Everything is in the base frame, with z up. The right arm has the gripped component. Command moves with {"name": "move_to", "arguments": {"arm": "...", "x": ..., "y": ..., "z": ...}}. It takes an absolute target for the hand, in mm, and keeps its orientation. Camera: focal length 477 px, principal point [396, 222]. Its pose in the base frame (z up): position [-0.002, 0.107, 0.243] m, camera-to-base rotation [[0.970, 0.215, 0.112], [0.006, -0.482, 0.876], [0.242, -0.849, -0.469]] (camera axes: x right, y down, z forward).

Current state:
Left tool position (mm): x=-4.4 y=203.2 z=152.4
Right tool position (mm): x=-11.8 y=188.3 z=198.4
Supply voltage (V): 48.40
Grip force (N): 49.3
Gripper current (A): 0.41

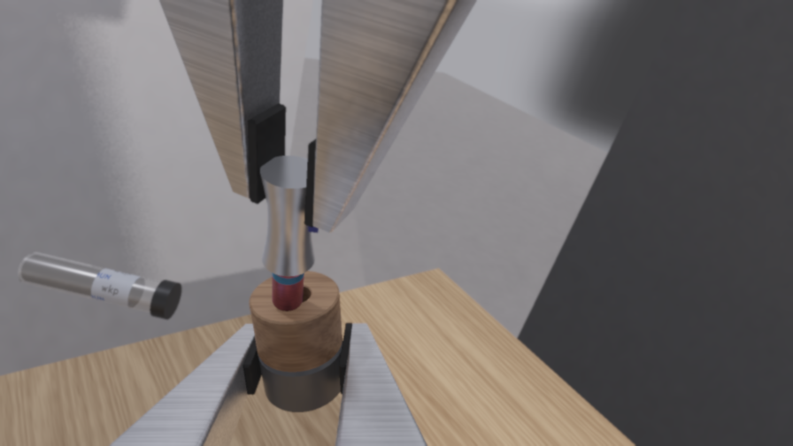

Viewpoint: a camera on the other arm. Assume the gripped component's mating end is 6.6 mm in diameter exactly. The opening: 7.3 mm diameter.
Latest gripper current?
0.41 A
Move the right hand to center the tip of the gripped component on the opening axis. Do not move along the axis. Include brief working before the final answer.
Now at x=-11.8 y=188.3 z=198.4
Move by x=0.8 y=3.5 z=0.1
x: -11.8 + 0.8 = -11.0
y: 188.3 + 3.5 = 191.8
z: 198.4 + 0.1 = 198.5
Answer: {"name": "move_to", "arguments": {"arm": "right", "x": -11.0, "y": 191.8, "z": 198.5}}
